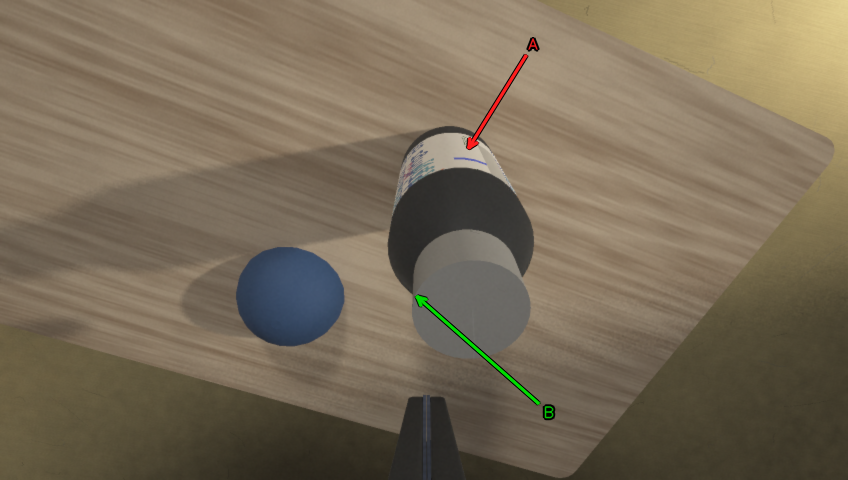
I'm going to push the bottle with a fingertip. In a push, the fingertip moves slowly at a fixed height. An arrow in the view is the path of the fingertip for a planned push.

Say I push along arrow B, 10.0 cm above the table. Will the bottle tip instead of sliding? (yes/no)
yes

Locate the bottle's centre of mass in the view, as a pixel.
(454, 212)
